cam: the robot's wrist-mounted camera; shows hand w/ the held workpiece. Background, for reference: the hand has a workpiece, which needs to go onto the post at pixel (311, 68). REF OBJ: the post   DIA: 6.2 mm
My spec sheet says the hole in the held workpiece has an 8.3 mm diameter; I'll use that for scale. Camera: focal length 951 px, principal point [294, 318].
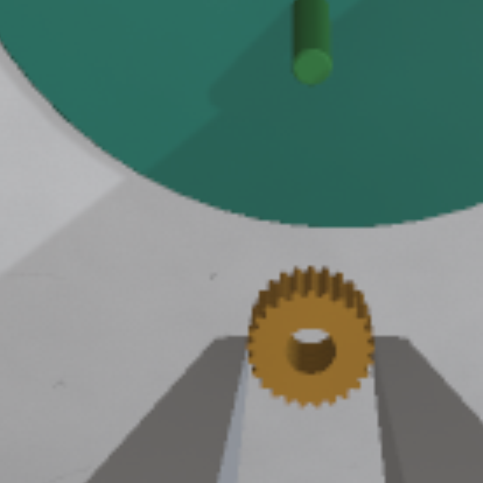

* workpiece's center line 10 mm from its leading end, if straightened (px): [311, 363]
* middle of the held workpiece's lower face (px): [310, 321]
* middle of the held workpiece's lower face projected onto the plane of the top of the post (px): [310, 280]

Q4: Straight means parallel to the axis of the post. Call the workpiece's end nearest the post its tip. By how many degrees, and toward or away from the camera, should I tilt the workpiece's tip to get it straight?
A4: 23 degrees, toward the camera.

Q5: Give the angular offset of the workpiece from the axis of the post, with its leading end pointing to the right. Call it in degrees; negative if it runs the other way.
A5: 0
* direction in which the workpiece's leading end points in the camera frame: [0.02, -0.38, 0.93]

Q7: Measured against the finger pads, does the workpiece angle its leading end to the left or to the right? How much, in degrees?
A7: 0°
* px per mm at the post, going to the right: 6.6

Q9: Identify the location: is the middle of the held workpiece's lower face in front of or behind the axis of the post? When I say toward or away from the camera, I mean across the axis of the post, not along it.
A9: behind

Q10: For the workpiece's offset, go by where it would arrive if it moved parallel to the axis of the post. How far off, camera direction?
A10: 44.1 mm too far from the camera.
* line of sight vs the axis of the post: 31°
